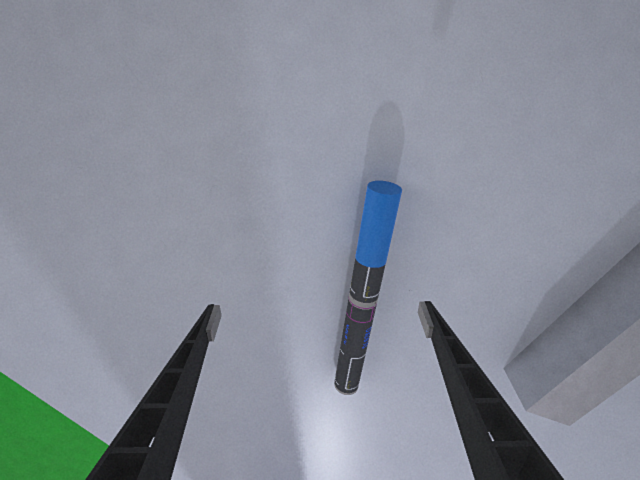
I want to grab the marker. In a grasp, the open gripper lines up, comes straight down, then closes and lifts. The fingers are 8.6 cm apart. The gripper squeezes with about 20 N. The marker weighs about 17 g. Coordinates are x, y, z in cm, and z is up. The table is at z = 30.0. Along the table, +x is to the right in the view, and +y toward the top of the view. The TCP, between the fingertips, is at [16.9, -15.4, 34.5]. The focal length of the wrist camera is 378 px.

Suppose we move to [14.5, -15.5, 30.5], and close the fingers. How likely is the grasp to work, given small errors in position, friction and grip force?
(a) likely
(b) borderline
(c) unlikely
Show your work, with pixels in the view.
Open fingertips: [192, 260] and [355, 257]
Their height above the table: 0.5 cm
Way in: a finger hits the marker at [366, 273].
Answer: c

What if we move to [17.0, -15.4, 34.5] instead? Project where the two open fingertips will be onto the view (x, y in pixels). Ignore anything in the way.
[224, 309] and [421, 306]

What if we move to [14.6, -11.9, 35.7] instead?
[137, 256] and [375, 253]

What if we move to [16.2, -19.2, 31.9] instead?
[228, 330] and [386, 328]

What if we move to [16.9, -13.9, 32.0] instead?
[227, 249] and [410, 246]

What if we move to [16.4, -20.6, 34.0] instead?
[228, 378] and [394, 375]

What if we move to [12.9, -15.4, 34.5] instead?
[129, 310] and [327, 307]

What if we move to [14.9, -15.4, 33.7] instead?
[180, 298] and [370, 295]

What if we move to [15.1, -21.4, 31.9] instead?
[214, 358] and [364, 355]
